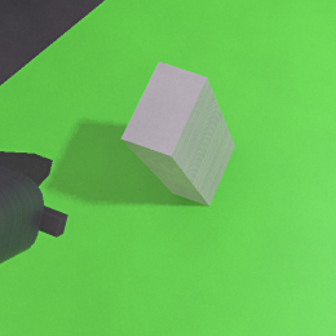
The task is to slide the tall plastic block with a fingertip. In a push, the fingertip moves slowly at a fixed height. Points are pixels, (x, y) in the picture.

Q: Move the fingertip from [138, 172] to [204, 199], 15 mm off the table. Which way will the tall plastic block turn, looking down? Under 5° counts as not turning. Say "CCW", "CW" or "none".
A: CCW
